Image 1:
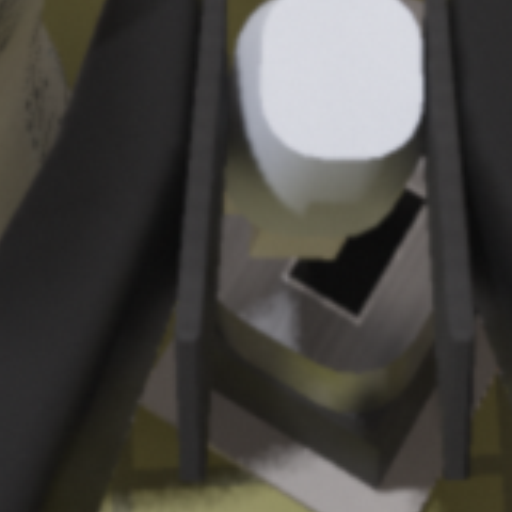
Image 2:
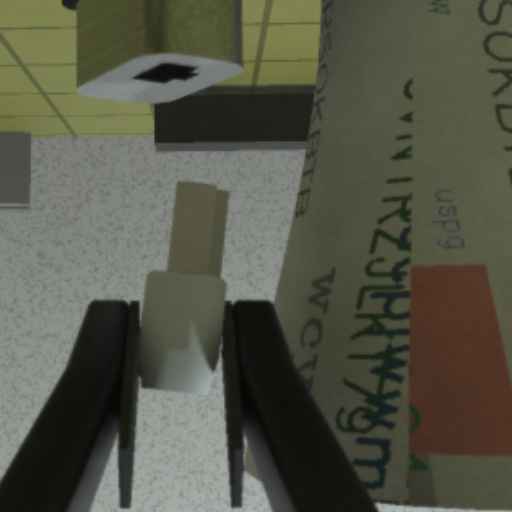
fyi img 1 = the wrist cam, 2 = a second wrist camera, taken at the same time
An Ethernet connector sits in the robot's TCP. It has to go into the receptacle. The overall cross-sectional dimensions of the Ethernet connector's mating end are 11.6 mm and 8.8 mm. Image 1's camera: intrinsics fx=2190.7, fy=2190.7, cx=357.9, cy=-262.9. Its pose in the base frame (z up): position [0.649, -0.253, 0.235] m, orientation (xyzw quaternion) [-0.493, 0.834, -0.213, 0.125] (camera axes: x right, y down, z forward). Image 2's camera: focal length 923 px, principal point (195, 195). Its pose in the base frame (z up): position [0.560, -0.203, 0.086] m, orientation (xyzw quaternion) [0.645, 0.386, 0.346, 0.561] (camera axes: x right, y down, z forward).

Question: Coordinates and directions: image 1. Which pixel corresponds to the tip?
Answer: (292, 184)
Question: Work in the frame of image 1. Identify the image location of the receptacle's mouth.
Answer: (358, 237)
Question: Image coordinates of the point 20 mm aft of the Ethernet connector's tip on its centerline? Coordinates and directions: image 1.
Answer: (319, 121)
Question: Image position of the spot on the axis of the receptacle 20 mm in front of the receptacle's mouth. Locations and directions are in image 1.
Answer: (358, 168)
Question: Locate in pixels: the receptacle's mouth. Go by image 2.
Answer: (164, 73)
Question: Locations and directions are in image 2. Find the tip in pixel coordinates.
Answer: (196, 189)
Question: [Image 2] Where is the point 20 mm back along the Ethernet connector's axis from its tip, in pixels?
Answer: (183, 307)
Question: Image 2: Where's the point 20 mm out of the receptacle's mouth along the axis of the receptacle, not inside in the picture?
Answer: (165, 187)
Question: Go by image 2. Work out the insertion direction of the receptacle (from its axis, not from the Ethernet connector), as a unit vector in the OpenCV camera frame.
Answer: [-0.01, -0.99, 0.13]
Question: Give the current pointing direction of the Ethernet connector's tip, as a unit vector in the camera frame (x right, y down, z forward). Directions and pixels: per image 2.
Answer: [0.11, -0.97, 0.20]
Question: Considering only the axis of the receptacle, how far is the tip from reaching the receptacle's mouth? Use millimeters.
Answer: 21 mm
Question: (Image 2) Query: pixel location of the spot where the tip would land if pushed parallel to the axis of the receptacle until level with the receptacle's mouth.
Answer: (194, 70)
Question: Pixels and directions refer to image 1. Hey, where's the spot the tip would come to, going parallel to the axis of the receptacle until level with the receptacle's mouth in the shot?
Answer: (298, 255)
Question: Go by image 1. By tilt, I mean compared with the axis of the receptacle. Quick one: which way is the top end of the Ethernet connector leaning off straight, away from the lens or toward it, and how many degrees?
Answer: Toward the lens, 4°
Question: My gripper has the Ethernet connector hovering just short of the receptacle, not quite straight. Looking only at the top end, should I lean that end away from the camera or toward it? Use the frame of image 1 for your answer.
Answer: Away from the camera.
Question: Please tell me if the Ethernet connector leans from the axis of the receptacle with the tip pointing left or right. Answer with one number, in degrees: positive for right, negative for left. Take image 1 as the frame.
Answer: -7
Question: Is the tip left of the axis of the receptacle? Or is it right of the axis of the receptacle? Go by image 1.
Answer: left
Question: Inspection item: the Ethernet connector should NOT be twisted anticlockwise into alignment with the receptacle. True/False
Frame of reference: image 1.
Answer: True
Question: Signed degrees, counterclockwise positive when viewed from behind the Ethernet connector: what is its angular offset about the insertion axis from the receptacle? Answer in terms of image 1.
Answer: +31
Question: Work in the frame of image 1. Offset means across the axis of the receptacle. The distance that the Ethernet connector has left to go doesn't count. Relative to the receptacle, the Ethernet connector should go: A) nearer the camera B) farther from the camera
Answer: B
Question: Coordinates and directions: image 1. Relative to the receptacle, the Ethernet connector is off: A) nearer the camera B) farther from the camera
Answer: A
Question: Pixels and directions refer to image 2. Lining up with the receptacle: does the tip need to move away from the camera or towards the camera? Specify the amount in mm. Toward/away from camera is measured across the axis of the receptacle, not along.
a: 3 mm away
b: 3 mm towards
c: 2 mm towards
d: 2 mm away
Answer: d
